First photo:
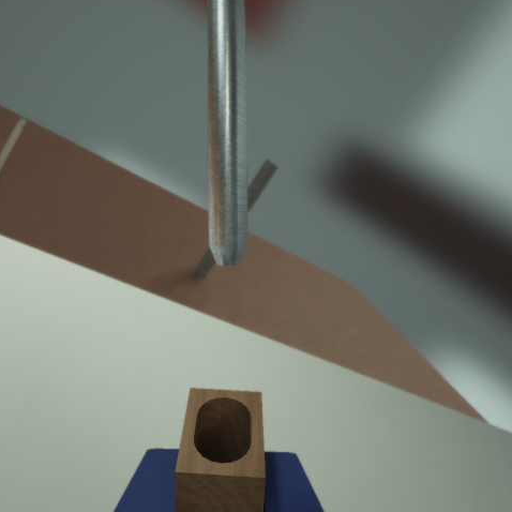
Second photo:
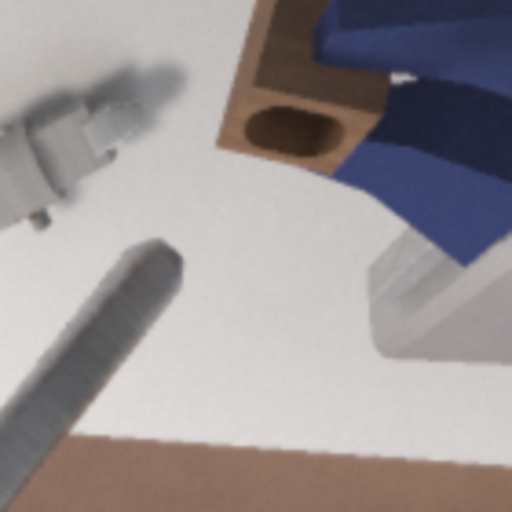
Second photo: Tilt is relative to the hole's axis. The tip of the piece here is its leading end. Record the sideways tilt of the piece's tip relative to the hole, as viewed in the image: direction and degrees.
Right, 20°

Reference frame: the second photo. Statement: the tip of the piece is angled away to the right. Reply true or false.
true

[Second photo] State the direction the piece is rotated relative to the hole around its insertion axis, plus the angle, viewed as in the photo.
clockwise, 17°

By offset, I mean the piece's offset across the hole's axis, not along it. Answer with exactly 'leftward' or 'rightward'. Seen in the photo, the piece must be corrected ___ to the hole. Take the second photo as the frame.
rightward

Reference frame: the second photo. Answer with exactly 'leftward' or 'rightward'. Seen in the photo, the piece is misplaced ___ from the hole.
leftward

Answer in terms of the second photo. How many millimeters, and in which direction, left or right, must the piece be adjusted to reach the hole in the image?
14.2 mm, right
